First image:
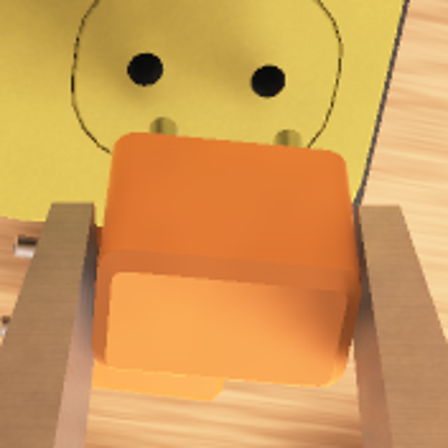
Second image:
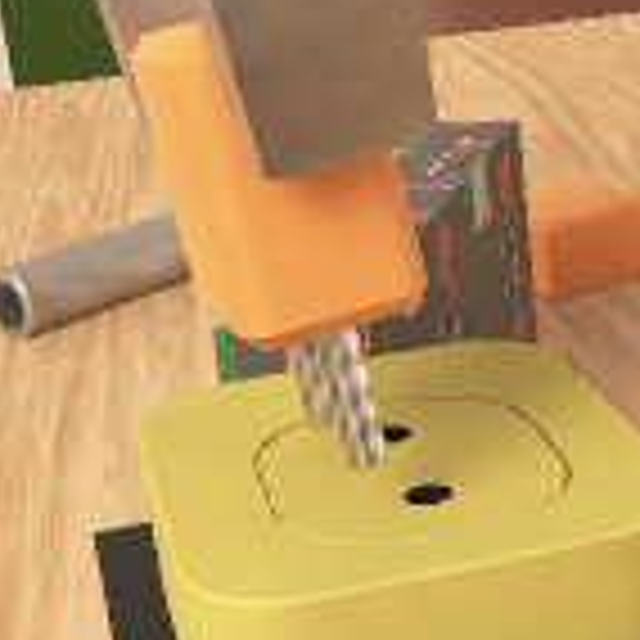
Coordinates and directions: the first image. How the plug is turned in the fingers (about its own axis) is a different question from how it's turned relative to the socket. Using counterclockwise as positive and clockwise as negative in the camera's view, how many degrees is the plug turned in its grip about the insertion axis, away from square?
-6°

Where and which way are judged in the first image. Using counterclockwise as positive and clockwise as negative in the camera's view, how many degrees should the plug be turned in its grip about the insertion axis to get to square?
+6°

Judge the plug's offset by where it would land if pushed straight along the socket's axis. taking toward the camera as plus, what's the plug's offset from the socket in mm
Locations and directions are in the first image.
-8 mm

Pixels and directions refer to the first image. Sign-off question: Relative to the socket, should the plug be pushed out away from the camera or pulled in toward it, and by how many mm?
In toward the camera, 8 mm

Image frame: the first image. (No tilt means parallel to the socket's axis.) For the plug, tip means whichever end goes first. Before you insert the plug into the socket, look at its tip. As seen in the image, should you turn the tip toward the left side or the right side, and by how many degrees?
The left side, 8 degrees

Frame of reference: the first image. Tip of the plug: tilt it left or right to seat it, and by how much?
Left by 8°

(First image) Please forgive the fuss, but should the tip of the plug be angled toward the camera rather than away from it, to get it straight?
No

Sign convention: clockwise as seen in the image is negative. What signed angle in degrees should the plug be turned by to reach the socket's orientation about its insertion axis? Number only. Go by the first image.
-3

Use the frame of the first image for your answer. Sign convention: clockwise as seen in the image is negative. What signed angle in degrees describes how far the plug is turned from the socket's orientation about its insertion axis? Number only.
3
